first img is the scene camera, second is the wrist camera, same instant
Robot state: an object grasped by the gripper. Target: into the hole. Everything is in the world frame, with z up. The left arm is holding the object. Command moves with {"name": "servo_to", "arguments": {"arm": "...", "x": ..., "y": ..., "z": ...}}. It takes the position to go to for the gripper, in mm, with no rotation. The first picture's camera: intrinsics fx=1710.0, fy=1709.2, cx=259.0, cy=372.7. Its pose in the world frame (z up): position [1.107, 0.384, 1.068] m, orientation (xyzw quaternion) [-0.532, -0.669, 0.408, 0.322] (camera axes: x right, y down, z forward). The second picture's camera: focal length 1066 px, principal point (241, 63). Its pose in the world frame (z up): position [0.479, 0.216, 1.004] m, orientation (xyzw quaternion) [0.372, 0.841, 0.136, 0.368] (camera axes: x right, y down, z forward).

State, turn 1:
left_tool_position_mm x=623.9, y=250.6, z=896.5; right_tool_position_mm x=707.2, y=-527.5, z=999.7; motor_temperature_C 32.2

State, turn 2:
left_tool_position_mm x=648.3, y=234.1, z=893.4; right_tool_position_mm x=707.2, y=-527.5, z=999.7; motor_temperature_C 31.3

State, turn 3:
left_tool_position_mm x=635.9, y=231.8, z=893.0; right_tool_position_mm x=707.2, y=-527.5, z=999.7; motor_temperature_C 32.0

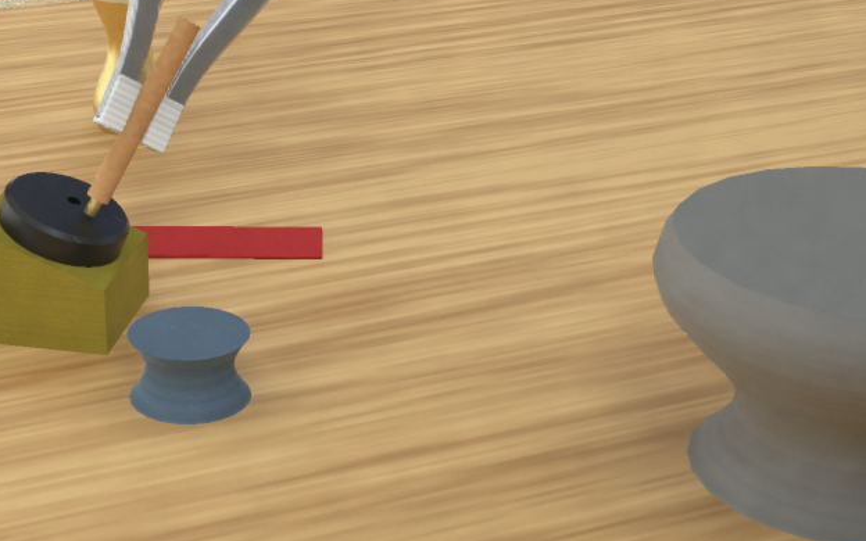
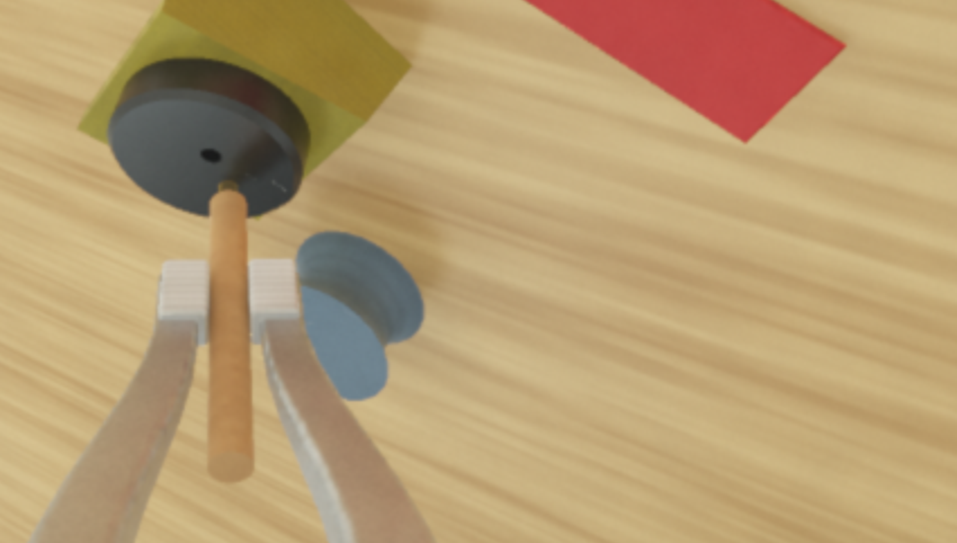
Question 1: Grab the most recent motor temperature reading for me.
32.0 C
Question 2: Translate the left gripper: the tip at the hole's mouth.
{"name": "servo_to", "arguments": {"arm": "left", "x": 630.2, "y": 225.1, "z": 894.8}}
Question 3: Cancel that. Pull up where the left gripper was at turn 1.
x=623.9, y=250.6, z=896.5
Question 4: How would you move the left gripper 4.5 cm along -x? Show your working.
Now at x=635.9, y=231.8, z=893.0
Move by x=-45.0, y=0.0, z=0.0
x: 635.9 - 45.0 = 590.9
y: 231.8 + 0.0 = 231.8
z: 893.0 + 0.0 = 893.0
So: {"name": "servo_to", "arguments": {"arm": "left", "x": 590.9, "y": 231.8, "z": 893.0}}
